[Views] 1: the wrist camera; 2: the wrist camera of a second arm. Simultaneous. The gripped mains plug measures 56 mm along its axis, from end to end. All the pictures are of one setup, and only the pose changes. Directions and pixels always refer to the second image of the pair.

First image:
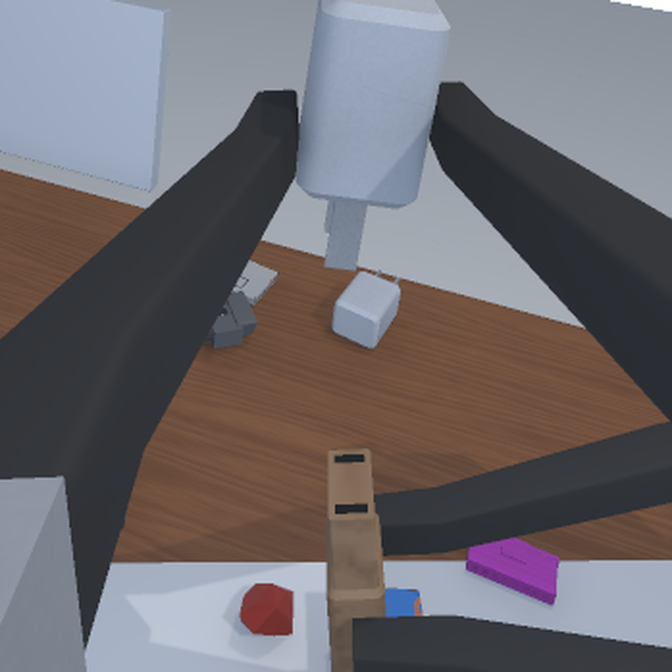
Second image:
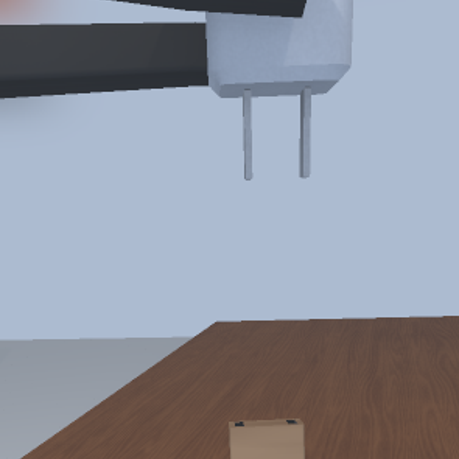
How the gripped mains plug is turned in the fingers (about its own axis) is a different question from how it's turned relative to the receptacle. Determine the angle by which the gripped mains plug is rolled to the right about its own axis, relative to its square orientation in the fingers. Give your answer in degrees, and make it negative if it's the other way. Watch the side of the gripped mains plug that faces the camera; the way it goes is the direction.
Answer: 0

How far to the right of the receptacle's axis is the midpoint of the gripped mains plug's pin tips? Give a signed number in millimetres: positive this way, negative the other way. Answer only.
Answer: +4.3

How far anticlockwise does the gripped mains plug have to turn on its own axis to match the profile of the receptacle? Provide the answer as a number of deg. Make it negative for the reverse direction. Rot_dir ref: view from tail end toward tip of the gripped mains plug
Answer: 0
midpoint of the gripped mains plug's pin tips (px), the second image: (276, 179)
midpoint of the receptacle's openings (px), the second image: (265, 423)
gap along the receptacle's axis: 55.6 mm

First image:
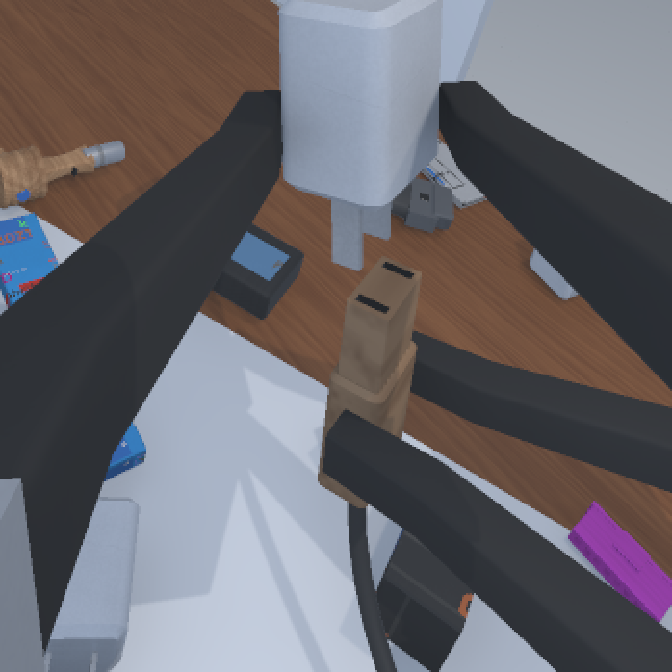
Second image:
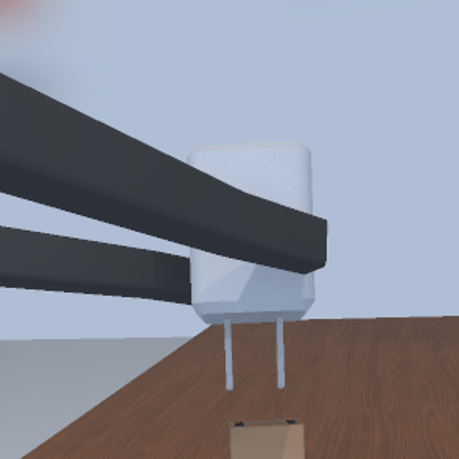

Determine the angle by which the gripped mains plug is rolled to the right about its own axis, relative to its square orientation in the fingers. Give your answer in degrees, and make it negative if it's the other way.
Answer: -32

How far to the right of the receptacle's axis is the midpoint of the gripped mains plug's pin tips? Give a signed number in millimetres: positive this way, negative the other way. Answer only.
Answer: -2.2

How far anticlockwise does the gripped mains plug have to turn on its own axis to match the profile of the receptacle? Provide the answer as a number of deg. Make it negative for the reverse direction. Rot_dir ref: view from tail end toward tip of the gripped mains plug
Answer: +2
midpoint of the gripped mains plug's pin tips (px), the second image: (255, 389)
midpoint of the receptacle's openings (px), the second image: (265, 423)
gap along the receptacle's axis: 7.7 mm
